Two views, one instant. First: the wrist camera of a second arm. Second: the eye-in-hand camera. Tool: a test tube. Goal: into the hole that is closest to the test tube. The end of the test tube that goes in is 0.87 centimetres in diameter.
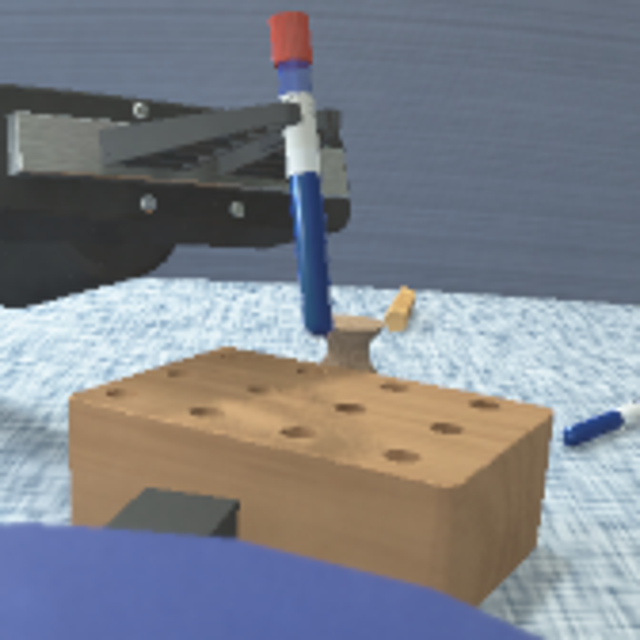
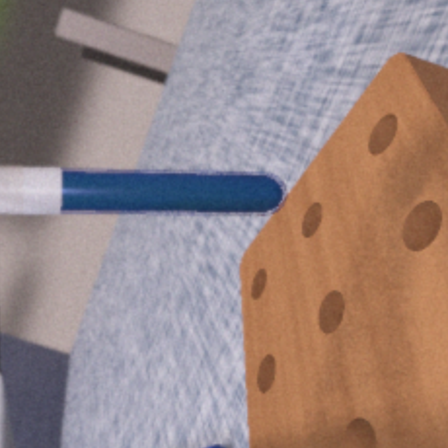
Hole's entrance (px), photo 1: (299, 433)
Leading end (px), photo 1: (319, 339)
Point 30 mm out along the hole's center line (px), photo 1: (304, 323)
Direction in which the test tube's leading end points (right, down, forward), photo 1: [0.08, 1.00, 0.03]
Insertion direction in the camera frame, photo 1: [-0.02, 0.95, 0.31]
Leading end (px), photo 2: (284, 194)
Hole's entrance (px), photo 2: (421, 225)
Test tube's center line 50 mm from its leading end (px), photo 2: (31, 190)
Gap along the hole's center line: 25 mm
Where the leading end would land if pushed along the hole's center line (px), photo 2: (402, 233)
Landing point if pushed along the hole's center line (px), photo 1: (314, 430)
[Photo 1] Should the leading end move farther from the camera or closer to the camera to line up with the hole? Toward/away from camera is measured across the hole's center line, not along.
Closer
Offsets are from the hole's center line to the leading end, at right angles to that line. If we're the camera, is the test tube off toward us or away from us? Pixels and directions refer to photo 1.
away from us
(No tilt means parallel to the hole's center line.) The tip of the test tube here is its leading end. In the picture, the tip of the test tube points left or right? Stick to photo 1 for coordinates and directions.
right
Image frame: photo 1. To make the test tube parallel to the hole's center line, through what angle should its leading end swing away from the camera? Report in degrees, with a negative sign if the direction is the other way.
15.9
